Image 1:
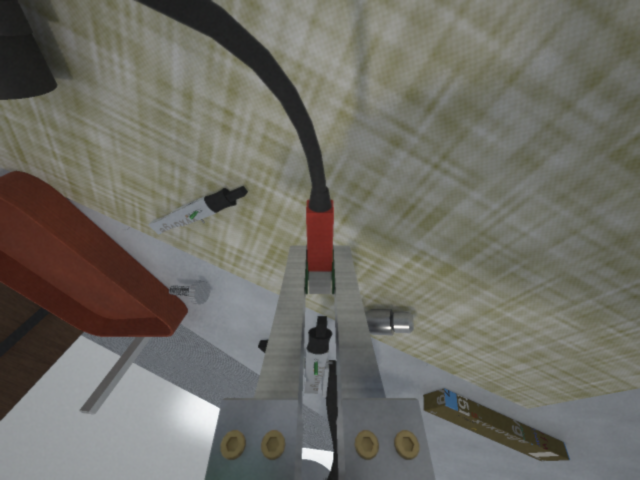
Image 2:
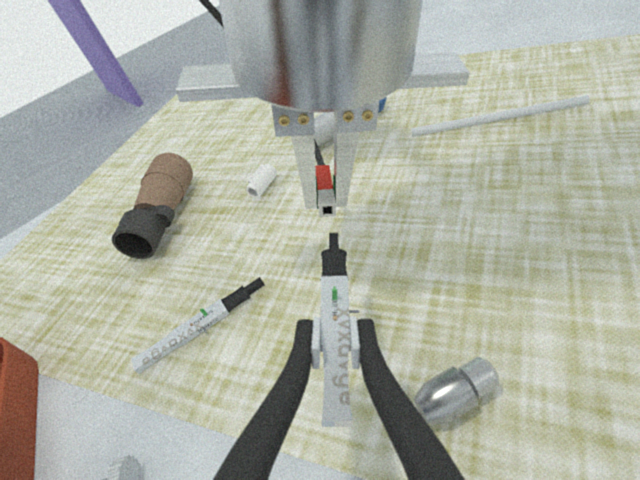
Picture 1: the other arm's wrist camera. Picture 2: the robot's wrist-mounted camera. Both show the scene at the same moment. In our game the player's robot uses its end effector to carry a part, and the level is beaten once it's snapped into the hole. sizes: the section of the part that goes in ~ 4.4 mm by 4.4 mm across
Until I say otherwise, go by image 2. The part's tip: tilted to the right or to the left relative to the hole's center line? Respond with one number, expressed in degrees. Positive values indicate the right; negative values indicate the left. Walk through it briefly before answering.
Tip at (333, 235)
50 mm back along its center line: (335, 325)
If it were straight, that would be at (345, 321)
The difference has a component of 11.2 px to the left
At about 2.63 px/mm, that's 11.2 / 2.63 = 4.3 mm
Its back end leans asin(4.3 / 50) = 5° that way, so its tip points to the right
Answer: 5
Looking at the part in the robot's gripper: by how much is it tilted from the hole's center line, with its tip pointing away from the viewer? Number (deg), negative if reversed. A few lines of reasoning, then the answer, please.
Tip at (333, 235)
50 mm back along its center line: (335, 325)
If it were straight, that would be at (345, 321)
The difference has a component of 2.9 px away from the viewer
At about 1.63 px/mm, that's 2.9 / 1.63 = 1.8 mm
Its back end leans asin(1.8 / 50) = 2° that way, so its tip points toward the viewer
Answer: -2
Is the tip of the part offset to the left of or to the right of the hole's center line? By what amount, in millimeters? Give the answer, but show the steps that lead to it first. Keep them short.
Tip at (333, 235), hole at (327, 210)
Gap along the axis ≈ 22.3 mm
Pushed straight in, it lands at (329, 208)
Its miss has a component of 2.4 px to the right
Scale that way ≈ 1.94 px/mm
Offset = 2.4 / 1.94 = 1.2 mm
Answer: 1.2 mm right
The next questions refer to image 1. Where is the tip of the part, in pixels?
(322, 320)
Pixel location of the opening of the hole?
(320, 285)
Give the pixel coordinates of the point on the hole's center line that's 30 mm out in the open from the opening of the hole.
(320, 327)
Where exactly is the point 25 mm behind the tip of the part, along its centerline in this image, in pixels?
(318, 346)
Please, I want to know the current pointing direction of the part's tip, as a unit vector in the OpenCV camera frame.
[0.08, -0.74, -0.67]
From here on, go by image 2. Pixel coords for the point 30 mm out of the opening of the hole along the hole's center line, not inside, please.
(332, 249)
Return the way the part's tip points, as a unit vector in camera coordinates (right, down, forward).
[0.01, -0.68, 0.73]
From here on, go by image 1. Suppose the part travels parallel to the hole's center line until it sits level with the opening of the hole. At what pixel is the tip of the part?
(322, 288)
